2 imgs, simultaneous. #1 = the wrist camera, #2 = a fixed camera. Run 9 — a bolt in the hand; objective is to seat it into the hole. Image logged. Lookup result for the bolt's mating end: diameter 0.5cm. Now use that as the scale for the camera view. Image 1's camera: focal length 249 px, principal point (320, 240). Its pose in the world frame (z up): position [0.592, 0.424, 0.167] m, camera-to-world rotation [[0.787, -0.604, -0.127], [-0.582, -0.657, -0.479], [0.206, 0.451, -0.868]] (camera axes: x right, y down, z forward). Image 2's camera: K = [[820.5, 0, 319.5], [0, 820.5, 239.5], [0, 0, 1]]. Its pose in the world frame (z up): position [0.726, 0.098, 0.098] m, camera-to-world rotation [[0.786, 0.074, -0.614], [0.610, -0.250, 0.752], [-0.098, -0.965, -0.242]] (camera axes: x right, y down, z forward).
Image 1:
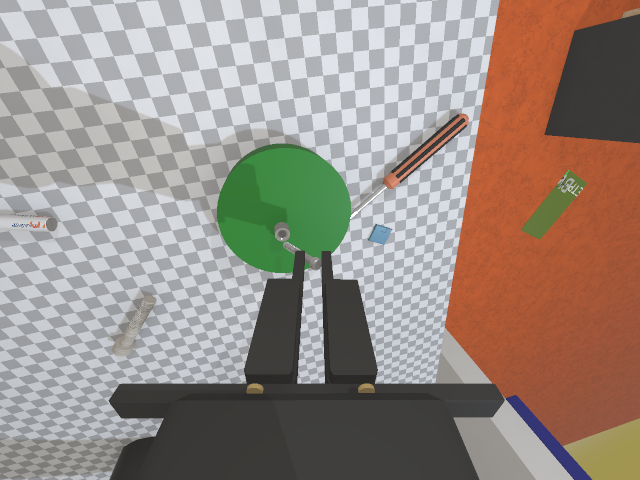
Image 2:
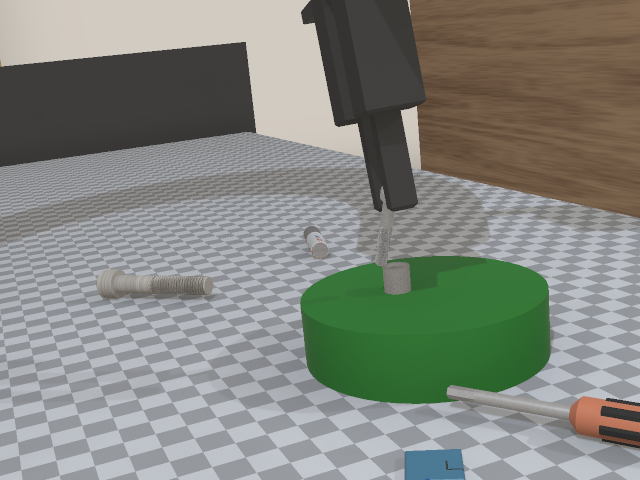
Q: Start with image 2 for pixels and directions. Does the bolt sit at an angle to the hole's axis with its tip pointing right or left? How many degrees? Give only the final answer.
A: Left, 10°
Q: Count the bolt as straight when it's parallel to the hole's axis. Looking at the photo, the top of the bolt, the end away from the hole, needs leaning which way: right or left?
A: left
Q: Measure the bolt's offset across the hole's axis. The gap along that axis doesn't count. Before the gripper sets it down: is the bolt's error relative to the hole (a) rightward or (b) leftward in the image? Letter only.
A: b
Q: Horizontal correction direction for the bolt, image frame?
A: right
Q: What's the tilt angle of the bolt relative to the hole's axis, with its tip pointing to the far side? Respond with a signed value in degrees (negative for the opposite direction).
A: 26
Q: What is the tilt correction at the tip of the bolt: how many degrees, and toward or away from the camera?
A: 26° toward the camera
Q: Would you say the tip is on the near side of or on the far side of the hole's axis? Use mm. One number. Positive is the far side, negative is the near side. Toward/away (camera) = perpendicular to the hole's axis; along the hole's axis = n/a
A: -3.8
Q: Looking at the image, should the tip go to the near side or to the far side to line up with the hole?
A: Far side
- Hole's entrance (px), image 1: (282, 234)
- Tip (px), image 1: (285, 244)
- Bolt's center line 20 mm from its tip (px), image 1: (302, 255)
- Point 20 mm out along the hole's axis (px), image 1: (284, 248)
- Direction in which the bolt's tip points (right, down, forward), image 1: [-0.64, -0.33, 0.69]
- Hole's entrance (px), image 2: (395, 265)
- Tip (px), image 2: (380, 262)
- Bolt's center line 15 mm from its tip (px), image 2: (385, 233)
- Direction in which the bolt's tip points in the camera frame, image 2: [-0.06, 0.76, 0.65]
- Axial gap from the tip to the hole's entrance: 2.9 mm
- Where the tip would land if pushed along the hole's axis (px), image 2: (381, 269)
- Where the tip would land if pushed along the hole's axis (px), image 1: (285, 242)
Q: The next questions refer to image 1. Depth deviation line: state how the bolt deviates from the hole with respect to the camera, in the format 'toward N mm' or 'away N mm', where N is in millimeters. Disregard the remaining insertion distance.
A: away 6.8 mm
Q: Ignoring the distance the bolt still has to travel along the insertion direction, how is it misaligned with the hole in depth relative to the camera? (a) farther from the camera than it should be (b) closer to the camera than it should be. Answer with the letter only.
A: a
